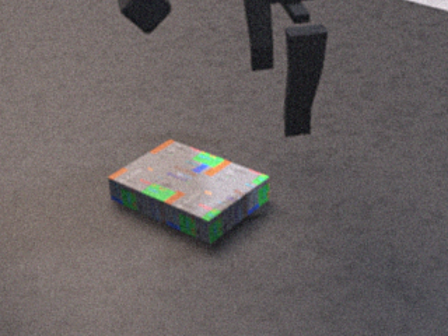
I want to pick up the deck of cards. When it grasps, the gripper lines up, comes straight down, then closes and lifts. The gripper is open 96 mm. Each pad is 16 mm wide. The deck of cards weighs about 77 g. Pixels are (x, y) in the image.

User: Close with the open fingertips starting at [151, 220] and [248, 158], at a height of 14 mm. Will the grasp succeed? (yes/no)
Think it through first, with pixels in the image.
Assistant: Way in: clear.
The fingers overlap it by 4 mm from their tips.
Width at the pads: 62 mm
Once gripped, the pads press on it head-on.
Weight: about 77 g
Center of mass: [188, 188], 13 mm horizontally from the middle of where it's gripped
The pads can hold that.
Answer: yes
